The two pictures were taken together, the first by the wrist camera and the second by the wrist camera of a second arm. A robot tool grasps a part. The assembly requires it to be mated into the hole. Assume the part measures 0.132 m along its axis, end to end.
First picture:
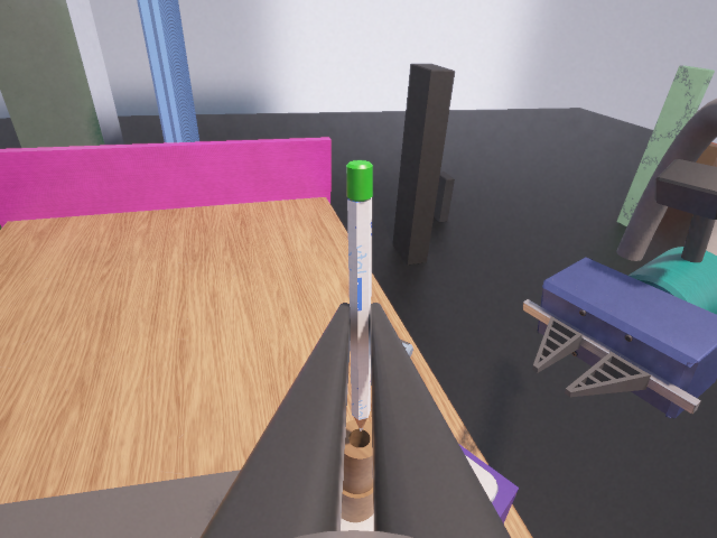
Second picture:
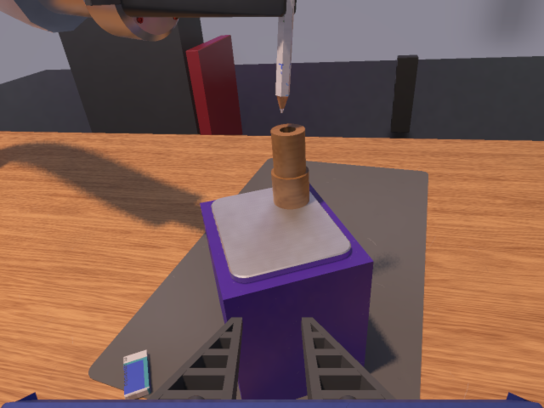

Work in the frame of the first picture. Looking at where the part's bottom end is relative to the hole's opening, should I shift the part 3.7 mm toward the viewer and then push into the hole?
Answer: No. That move goes the wrong way. Tilt the part's rear end 3° to the right and 5° toward the viewer, pivoting on its bottom. Move the part 3.7 mm away from the viewer. Then push it straight in.
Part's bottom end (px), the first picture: x=361, y=430
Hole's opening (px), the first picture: x=359, y=438
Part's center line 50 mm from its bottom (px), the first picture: x=360, y=349
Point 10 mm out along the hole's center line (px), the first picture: x=360, y=425
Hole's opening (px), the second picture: x=287, y=129
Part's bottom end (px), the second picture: x=281, y=112
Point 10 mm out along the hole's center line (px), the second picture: x=287, y=115
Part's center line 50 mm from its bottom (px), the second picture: x=285, y=30
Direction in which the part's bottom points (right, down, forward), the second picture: [-0.03, 0.85, 0.52]
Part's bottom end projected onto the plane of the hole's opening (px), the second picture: x=282, y=129
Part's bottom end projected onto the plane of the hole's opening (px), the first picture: x=360, y=444
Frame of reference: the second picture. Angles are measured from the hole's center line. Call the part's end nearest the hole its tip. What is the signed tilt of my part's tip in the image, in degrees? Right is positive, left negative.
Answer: -6°
